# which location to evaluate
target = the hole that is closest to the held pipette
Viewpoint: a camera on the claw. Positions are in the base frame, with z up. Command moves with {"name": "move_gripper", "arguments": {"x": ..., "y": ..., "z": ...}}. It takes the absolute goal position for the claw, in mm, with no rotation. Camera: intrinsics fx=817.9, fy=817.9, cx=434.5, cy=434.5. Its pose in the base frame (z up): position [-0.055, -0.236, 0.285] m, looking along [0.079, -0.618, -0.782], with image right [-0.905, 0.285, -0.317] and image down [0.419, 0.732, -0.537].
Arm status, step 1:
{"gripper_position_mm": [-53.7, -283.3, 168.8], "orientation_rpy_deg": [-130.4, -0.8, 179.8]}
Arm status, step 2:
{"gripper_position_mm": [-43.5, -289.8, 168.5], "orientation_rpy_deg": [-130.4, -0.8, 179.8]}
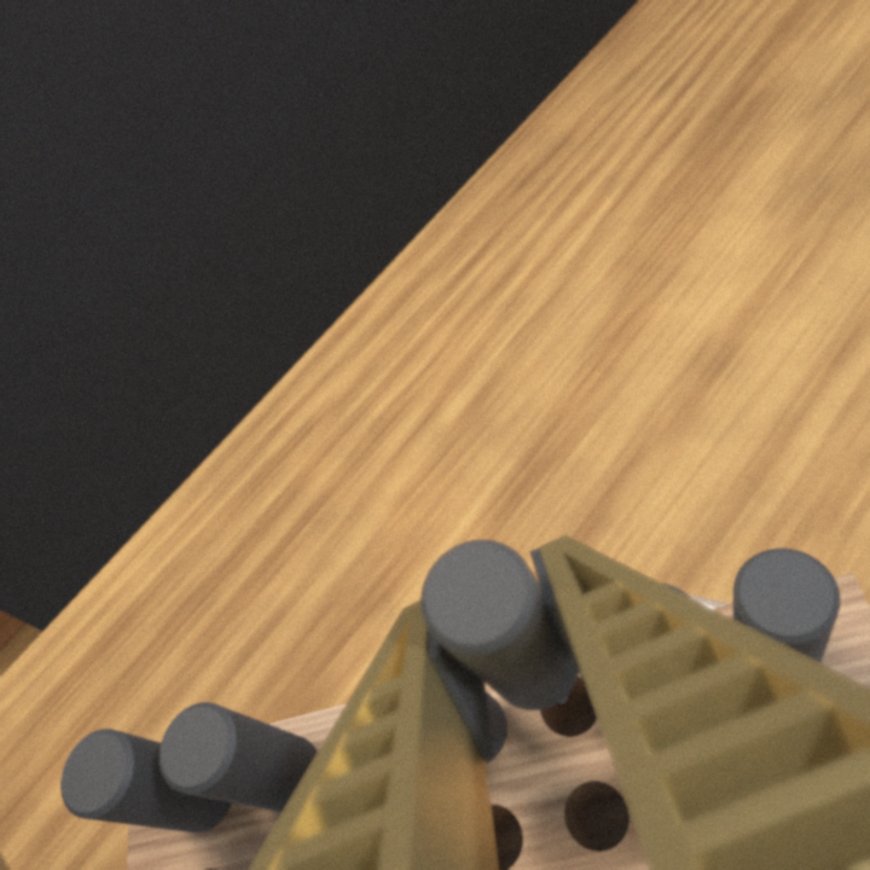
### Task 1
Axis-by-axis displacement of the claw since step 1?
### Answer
[10.2, -6.5, -0.3]

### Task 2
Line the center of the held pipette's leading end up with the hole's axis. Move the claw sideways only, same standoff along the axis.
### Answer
{"name": "move_gripper", "arguments": {"x": -43.5, "y": -289.9, "z": 168.5}}
